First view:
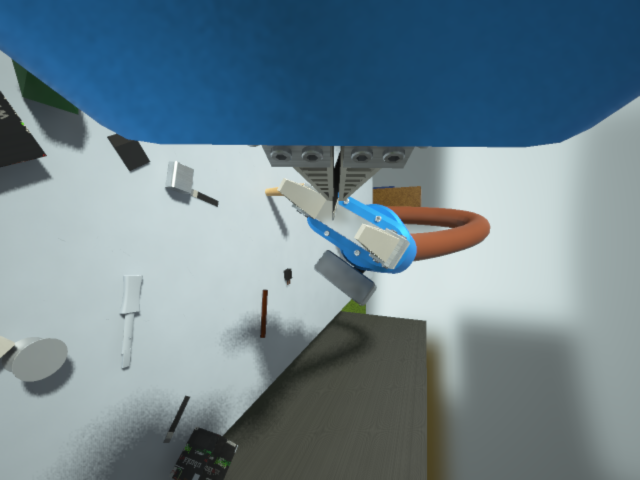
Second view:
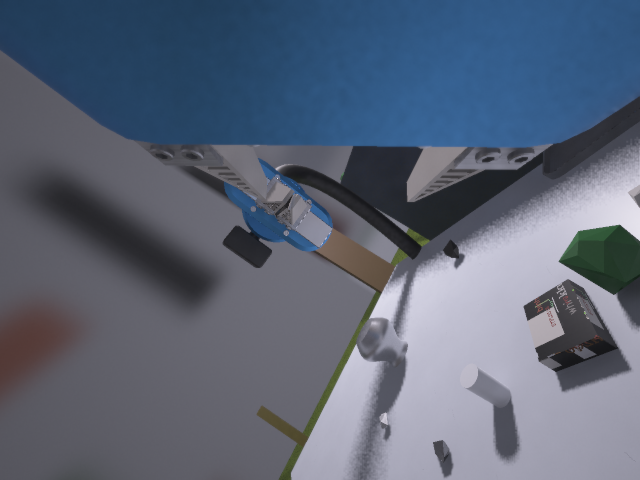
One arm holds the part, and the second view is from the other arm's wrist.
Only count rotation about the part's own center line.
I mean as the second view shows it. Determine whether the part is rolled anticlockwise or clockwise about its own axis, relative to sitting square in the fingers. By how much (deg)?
15° anticlockwise
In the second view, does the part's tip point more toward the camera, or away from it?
Toward
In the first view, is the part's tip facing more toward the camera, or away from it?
Away
